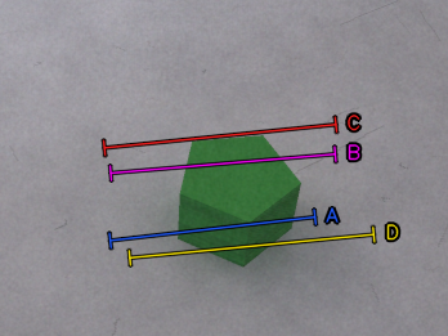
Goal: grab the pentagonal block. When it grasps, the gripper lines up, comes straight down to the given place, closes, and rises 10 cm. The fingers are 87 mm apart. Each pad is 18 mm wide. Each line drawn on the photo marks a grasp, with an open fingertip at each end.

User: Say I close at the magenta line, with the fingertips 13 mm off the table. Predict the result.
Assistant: It's held firmly, and lifts cleanly.
